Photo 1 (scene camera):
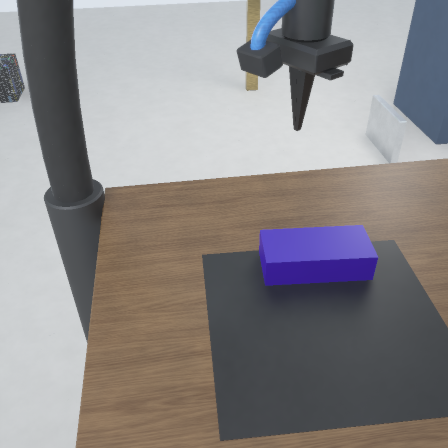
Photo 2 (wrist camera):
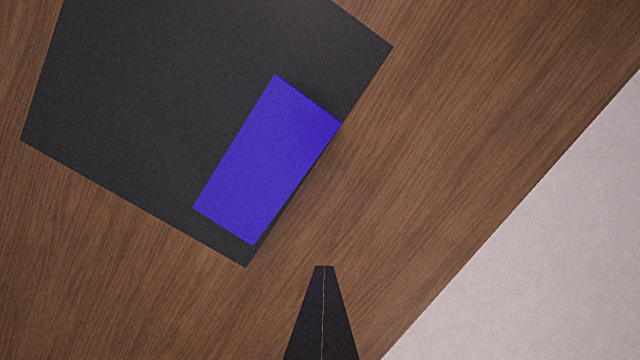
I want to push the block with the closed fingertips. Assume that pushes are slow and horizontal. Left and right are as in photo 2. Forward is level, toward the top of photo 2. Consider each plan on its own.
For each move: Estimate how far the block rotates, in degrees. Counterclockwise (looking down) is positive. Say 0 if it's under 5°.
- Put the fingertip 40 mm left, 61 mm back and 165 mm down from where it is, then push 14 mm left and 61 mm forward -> -15
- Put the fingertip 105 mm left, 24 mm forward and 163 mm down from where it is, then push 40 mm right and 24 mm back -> 16
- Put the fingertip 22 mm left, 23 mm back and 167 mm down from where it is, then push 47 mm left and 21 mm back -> -15
